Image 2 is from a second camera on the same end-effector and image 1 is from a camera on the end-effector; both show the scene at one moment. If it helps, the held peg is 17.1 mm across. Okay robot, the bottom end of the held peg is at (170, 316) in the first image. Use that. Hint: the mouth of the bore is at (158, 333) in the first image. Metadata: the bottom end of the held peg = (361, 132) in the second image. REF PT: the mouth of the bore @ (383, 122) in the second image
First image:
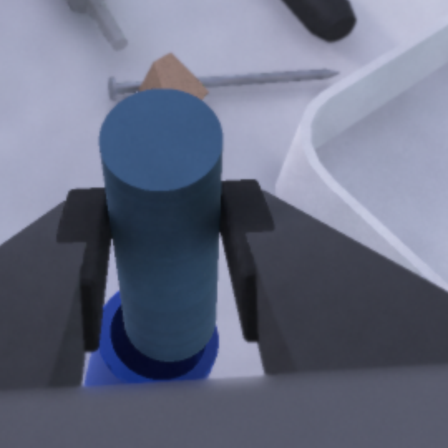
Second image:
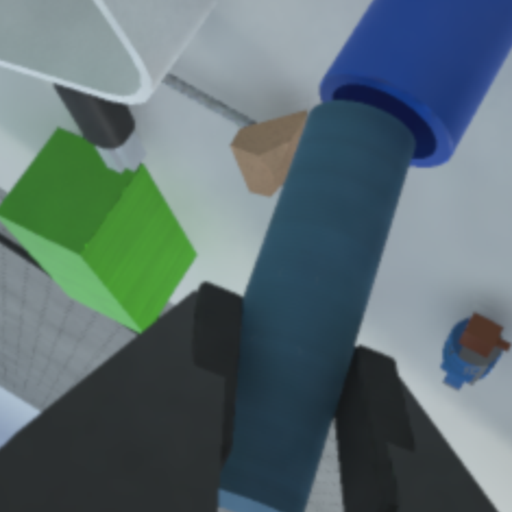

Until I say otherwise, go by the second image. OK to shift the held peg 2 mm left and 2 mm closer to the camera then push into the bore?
No. That move goes the wrong way. Swing the held peg's tail end 11° left and 4° farther from the camera, pivoting on its tip. Shift the held peg 2 mm right and 2 mm closer to the camera. Then slide it straight in.

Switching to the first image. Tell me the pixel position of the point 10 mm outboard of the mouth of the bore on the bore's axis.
(167, 305)

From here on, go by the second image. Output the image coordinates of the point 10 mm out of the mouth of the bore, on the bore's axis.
(352, 174)

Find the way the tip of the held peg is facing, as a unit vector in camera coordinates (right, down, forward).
[0.30, -0.86, 0.42]

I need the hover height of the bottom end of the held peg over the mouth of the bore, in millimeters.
2

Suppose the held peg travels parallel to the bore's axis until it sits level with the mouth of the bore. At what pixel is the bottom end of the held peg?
(368, 120)

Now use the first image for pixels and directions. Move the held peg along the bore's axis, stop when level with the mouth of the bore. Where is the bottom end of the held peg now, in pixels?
(168, 322)

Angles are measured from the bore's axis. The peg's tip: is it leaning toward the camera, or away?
away
